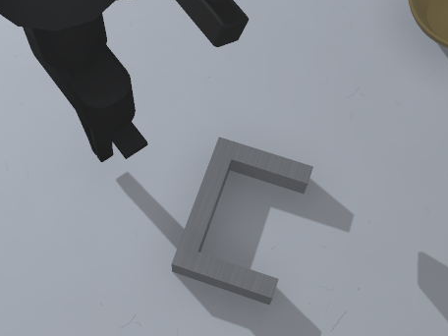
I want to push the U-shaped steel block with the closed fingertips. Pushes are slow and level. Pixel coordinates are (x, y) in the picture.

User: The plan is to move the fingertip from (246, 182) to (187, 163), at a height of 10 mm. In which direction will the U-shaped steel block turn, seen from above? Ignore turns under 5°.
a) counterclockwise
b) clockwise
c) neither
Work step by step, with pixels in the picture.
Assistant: In the picture, it goes mostly left.
The center of mass is at (230, 214).
The push's line passes above the center of mass.
Pushing left, above the center of mass, turns it counterclockwise.
Answer: a
